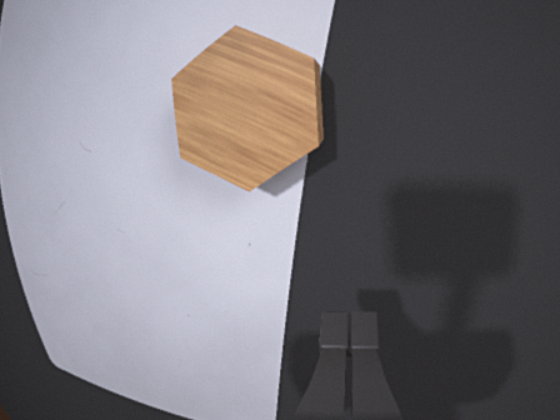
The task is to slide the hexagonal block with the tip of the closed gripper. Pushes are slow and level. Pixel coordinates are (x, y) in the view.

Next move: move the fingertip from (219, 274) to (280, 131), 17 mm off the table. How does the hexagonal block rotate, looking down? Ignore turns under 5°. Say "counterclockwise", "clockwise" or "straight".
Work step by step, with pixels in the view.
In the view, it goes mostly up.
The center of mass is at (249, 107). Projected to the push's height, it's at (245, 108).
The push's line passes right of the center of mass.
Pushing up, right of the center of mass, turns it counterclockwise.
Answer: counterclockwise
